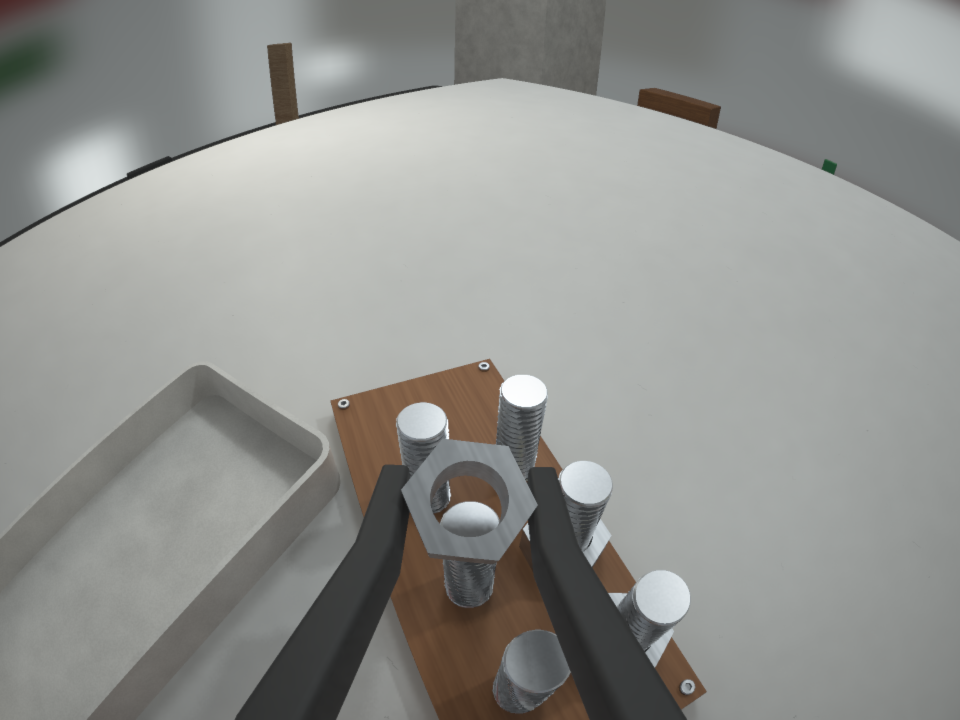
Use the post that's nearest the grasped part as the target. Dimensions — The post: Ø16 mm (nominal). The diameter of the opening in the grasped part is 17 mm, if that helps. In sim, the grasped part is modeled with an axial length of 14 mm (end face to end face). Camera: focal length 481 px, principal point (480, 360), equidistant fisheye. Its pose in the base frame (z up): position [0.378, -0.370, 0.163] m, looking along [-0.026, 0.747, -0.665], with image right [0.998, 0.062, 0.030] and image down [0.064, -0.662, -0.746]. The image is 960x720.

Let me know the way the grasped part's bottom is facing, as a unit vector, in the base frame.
[-0.07, 0.34, -0.94]
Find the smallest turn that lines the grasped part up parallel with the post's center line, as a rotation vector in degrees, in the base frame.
[-20, -4, 0]
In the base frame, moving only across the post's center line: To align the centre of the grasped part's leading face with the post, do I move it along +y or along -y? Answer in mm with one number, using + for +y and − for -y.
0
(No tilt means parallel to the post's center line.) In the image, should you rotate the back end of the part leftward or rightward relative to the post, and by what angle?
Leftward, 3°
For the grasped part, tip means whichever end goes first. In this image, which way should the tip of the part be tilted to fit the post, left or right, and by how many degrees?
Right, 3 degrees
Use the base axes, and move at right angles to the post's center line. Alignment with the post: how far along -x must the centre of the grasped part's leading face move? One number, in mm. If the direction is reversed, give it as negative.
-1
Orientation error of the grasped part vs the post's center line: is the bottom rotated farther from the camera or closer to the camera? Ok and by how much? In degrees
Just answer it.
Farther, 20°
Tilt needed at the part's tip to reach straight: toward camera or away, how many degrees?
Toward, 20°
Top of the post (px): (470, 525)
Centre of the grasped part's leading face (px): (466, 509)
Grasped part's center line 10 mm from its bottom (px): (468, 501)
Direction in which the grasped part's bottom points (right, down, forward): [-0.08, 0.47, 0.88]
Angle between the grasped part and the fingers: 56°
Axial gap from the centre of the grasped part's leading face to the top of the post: 8 mm
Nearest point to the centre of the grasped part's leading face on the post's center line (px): (471, 509)
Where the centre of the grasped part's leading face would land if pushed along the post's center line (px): (466, 525)
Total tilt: 21°
